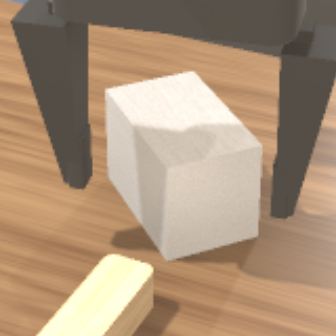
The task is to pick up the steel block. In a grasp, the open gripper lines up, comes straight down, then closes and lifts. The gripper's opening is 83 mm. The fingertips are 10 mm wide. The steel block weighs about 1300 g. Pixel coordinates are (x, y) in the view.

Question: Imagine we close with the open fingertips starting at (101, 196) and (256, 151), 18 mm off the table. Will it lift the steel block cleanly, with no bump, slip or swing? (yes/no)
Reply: yes
